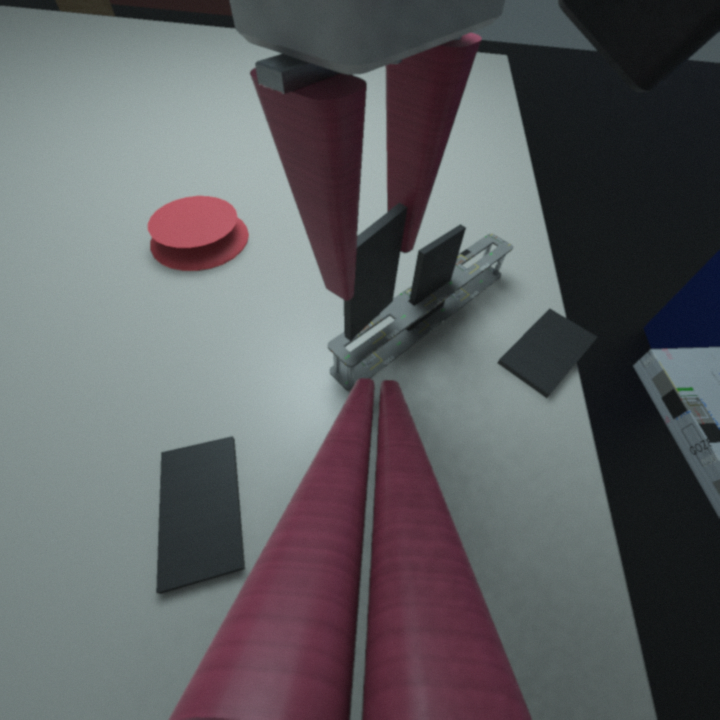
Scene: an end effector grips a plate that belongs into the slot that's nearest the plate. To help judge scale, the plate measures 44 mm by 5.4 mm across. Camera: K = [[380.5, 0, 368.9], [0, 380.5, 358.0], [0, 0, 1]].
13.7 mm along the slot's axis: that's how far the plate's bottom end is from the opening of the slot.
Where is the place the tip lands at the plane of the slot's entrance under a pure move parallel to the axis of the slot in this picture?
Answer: (368, 331)
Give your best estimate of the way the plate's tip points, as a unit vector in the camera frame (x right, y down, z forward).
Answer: [-0.04, 0.48, 0.87]
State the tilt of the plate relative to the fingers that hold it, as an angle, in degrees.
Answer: 8
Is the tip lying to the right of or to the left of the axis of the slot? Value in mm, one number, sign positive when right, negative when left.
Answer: -1.6
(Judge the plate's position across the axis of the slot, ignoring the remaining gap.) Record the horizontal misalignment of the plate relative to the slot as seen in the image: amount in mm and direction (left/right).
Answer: 1.6 mm left
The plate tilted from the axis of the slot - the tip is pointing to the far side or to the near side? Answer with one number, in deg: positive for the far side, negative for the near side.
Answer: 6
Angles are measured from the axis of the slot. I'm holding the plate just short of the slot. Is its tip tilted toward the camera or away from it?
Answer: Away from the camera.
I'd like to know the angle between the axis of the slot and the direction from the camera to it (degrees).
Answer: 39
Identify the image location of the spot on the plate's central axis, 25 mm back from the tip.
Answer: (371, 295)
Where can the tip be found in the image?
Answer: (369, 318)
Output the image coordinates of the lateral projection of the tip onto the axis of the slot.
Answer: (371, 318)
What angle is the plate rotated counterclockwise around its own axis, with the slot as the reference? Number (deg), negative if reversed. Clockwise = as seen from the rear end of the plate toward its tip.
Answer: 6
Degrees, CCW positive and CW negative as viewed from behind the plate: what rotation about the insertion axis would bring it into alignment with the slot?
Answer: -6°
